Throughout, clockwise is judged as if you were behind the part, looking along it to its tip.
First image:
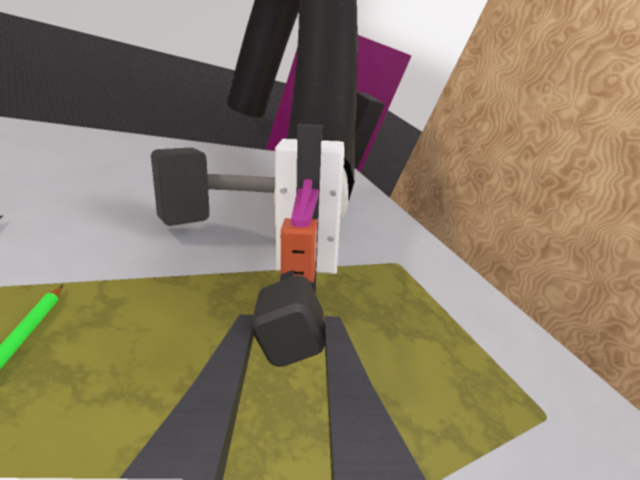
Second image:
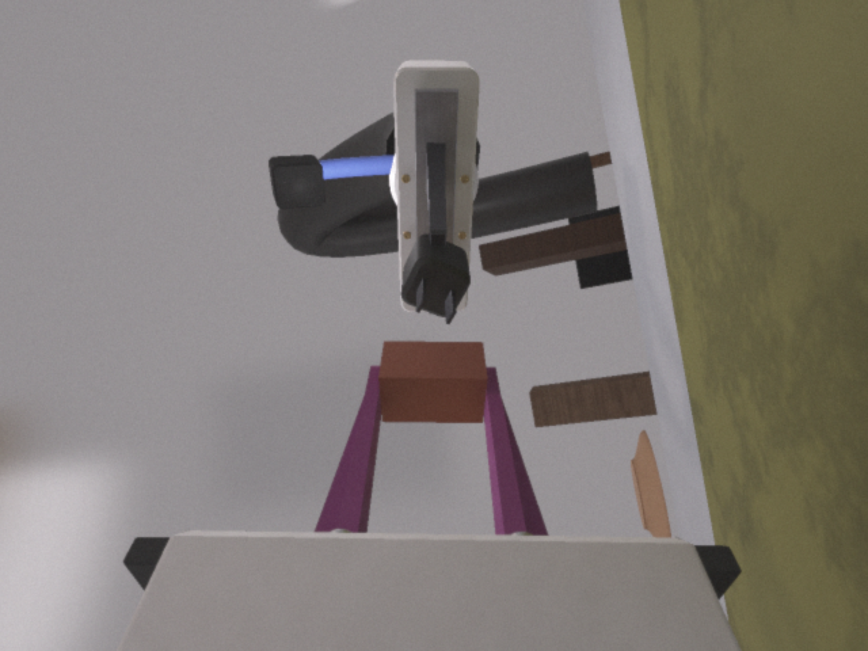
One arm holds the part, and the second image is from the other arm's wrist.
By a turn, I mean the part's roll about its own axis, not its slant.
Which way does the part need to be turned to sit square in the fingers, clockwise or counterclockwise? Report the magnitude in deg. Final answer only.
24 degrees clockwise
